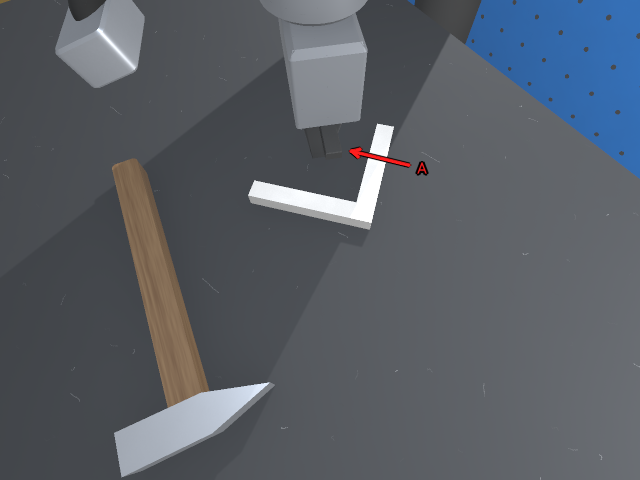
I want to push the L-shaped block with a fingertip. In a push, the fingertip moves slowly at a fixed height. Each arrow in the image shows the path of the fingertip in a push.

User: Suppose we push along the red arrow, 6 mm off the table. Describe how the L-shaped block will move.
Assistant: It slides, and turns counterclockwise by about 30° (seen from above).
